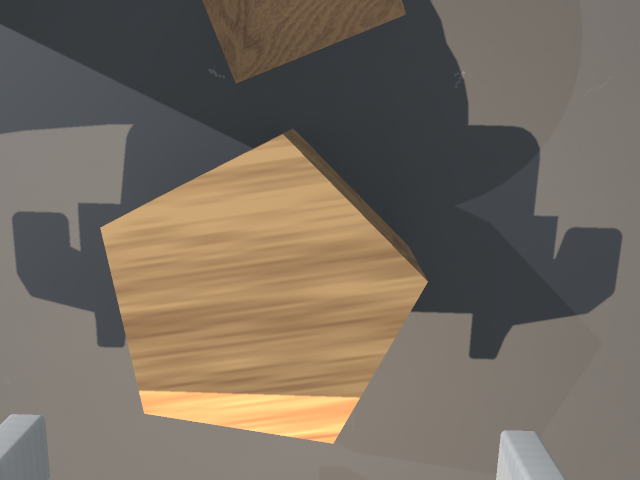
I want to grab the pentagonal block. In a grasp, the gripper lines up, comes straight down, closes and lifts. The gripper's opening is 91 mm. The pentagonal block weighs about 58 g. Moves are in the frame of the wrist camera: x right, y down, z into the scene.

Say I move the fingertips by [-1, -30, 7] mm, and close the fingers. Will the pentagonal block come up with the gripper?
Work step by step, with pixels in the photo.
Open fingertips: [58, 296] and [483, 308]
Their height above the table: 29 mm
Way in: clear.
The fingers overlap it by 3 mm from their tips.
Width at the pads: 65 mm
Once gripped, the pads press on it about 20° from head-on.
Weight: about 58 g
Center of mass: [265, 283], 2 mm horizontally from the middle of where it's gripped
The pads can hold that.
Answer: Yes.

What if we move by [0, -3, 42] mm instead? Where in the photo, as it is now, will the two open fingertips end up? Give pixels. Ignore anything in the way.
[117, 382] and [451, 392]
